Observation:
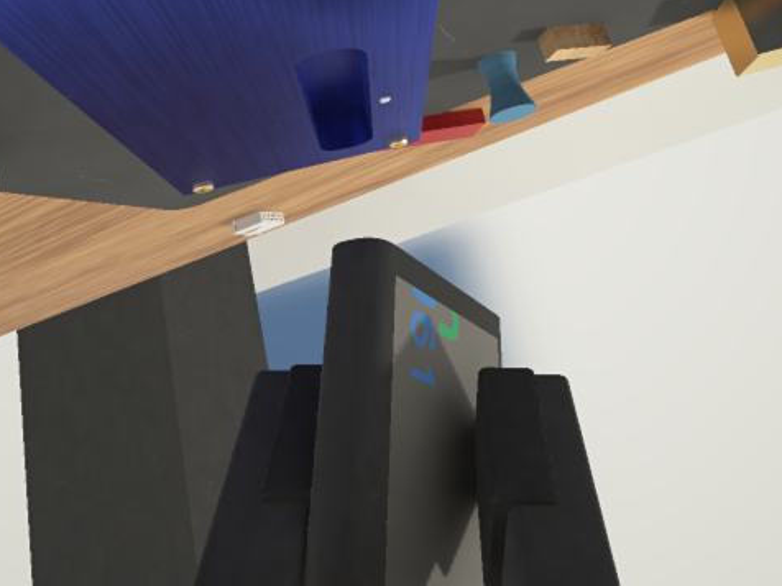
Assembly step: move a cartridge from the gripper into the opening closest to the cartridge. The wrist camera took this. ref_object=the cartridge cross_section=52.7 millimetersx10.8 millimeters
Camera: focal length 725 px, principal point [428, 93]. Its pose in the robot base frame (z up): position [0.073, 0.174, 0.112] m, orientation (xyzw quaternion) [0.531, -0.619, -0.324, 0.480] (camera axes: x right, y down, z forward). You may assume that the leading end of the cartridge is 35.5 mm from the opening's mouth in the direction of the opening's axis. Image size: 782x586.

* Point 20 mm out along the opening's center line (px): [363, 209]
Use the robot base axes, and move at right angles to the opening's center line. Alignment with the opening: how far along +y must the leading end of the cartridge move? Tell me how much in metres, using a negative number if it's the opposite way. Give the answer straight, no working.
0.0080
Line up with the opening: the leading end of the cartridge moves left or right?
Left
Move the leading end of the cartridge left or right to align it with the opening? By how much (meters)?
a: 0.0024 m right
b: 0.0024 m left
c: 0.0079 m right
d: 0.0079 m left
d
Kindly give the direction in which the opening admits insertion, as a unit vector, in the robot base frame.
[0.00, 0.00, -1.00]
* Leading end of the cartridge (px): [426, 287]
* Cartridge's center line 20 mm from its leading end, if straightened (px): [454, 400]
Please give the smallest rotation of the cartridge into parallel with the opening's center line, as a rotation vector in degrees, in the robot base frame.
[15, -13, 0]
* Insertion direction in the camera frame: [-0.25, -0.91, 0.33]
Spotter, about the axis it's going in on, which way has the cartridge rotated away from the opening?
Counterclockwise
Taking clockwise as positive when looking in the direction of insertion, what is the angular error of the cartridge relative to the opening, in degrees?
-28°
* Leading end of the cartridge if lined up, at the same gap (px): [382, 295]
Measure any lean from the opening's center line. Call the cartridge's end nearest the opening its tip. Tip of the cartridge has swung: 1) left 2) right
2
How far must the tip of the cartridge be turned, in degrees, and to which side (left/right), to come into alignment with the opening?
15 degrees, left
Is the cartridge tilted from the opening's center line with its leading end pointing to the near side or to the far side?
Far side
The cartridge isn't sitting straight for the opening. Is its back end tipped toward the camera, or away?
Toward
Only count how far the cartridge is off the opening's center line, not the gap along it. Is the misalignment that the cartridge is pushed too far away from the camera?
Yes
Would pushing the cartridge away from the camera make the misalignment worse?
Yes
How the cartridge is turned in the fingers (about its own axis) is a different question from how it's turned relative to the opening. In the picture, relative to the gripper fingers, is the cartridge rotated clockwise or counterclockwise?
It's rotated counterclockwise.
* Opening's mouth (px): [340, 108]
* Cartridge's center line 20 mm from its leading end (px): [424, 403]
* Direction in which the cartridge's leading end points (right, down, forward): [0.01, -0.84, 0.55]
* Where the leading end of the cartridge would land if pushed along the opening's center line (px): [382, 111]
